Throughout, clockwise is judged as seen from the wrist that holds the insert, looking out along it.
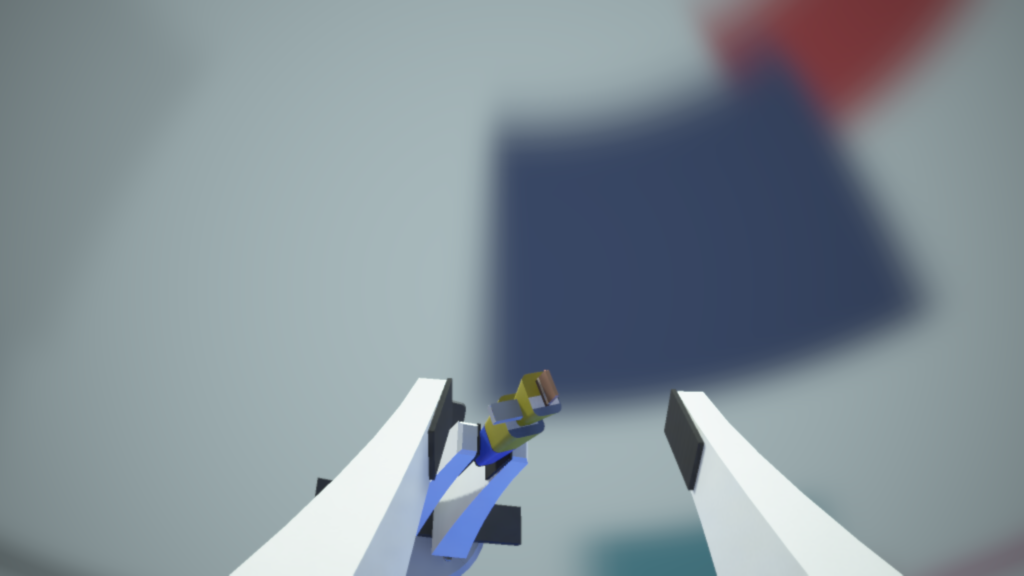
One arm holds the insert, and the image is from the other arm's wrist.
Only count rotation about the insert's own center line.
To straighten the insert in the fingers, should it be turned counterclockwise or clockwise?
Counterclockwise
